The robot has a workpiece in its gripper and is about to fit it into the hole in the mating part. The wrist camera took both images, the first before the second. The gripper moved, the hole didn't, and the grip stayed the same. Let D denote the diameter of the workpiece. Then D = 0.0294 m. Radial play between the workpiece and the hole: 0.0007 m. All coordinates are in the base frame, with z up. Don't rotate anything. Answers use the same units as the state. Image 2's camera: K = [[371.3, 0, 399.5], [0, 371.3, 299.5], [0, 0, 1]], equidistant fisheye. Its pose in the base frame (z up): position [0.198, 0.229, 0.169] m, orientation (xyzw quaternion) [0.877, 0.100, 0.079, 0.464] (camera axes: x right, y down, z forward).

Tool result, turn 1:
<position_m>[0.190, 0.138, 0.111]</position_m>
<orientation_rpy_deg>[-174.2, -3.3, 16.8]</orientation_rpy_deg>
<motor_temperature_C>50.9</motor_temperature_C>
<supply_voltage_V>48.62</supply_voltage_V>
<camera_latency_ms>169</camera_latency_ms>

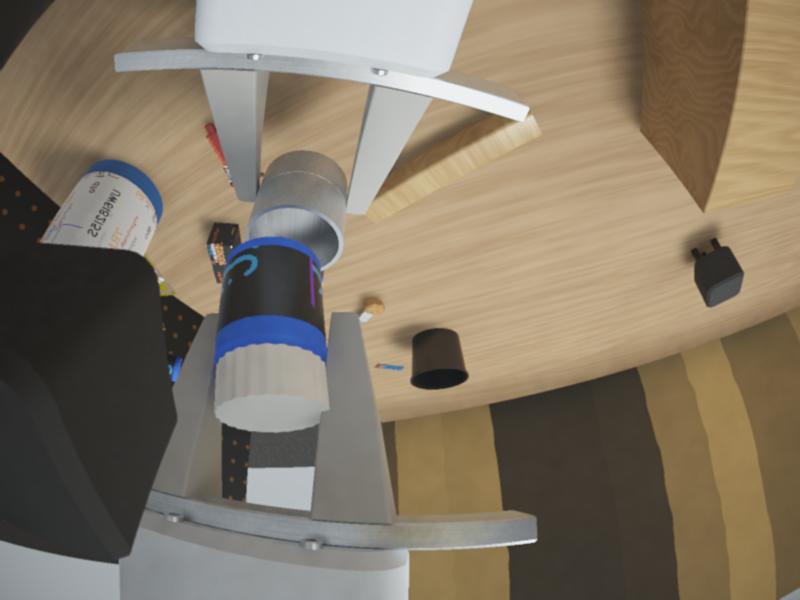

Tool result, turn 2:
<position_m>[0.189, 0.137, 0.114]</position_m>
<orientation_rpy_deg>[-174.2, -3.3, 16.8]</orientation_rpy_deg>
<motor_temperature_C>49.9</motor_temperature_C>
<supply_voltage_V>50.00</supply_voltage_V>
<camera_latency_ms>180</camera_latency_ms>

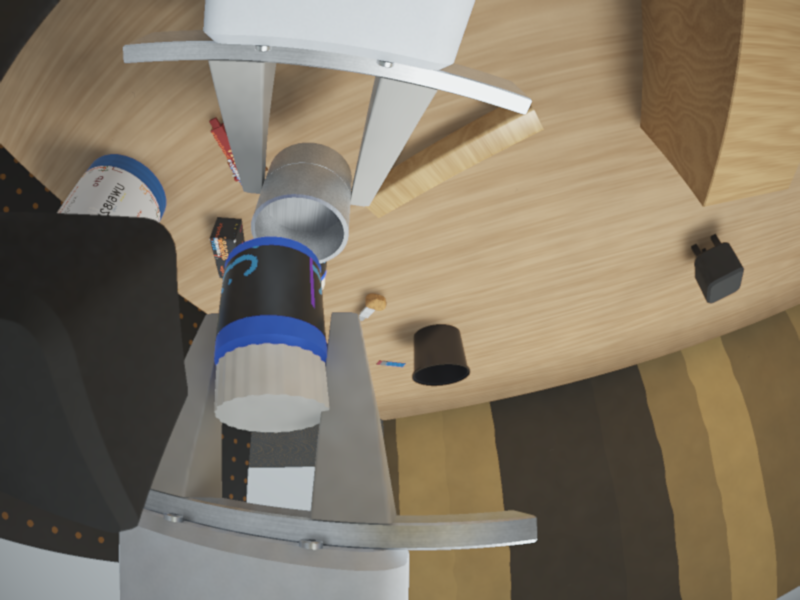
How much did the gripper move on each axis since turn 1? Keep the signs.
[-0.001, -0.001, 0.003]
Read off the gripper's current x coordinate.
0.189
